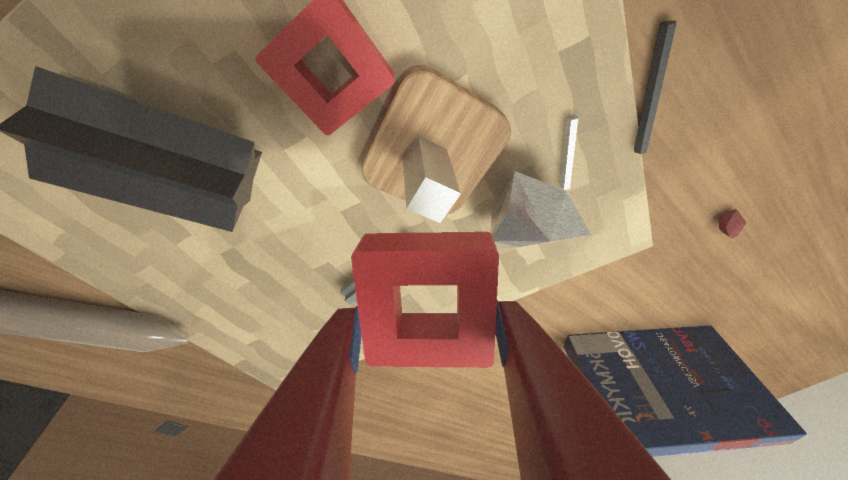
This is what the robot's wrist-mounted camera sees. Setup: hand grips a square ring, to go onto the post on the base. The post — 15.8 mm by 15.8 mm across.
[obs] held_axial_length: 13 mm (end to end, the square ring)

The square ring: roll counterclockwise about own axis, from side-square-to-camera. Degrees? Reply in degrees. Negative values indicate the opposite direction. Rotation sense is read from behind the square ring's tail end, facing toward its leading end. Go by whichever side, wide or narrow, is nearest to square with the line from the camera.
6

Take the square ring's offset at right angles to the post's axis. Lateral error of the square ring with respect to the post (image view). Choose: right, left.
Left

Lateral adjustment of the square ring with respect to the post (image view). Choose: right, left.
Right

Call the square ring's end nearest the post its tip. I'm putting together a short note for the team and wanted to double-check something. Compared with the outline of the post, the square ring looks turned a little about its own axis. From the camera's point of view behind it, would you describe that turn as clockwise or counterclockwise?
Counterclockwise

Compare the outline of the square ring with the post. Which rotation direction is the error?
Counterclockwise

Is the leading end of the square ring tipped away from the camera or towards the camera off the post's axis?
Away

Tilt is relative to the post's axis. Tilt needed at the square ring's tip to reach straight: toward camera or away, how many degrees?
Toward, 17°

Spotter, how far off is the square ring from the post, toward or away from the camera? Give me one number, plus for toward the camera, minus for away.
-8.2 mm

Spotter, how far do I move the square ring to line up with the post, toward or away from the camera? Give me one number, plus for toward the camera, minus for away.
+8.2 mm

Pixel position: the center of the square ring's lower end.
(428, 289)

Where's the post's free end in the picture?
(433, 201)

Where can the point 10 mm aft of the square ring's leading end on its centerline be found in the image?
(427, 306)

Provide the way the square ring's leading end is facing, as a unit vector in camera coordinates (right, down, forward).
[0.06, -0.39, 0.92]

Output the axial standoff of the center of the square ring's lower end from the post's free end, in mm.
38.2 mm

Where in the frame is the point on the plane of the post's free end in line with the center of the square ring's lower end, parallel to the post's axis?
(420, 220)

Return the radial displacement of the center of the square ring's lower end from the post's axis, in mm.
10.4 mm
